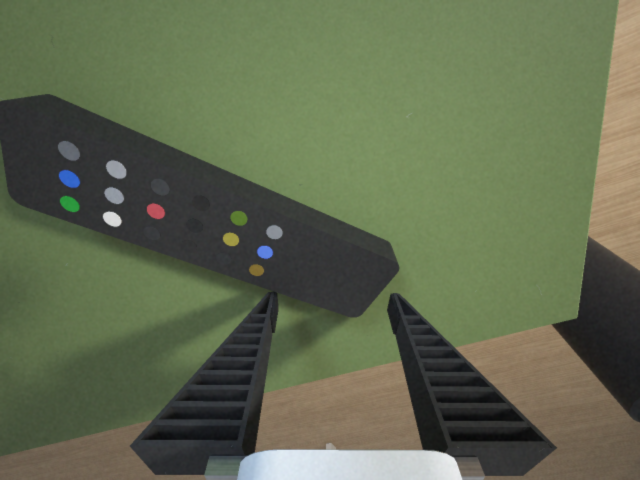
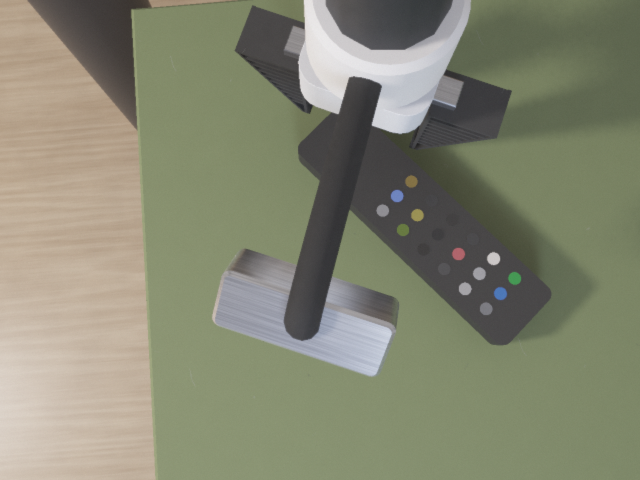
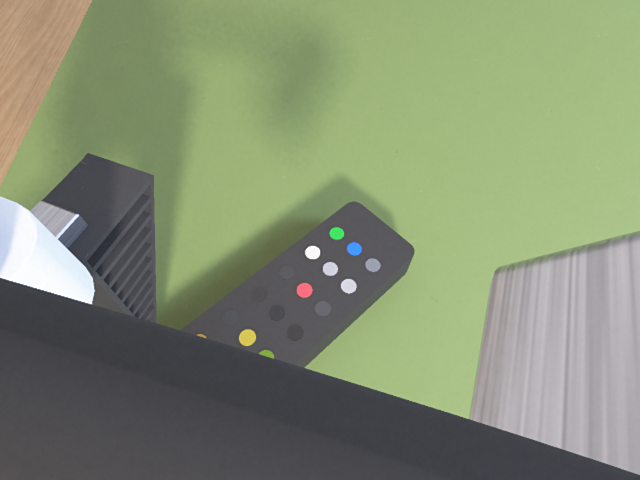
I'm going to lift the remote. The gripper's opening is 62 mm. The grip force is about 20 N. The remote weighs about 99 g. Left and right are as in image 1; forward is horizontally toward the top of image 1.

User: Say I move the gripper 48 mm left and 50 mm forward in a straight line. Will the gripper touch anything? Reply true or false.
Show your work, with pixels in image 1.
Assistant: Path of the gripper's tip: (333, 300) to (231, 224)
Height above the table: 10 mm to 10 mm
After 12 mm, a finger hits the remote at (380, 291).
Answer: true
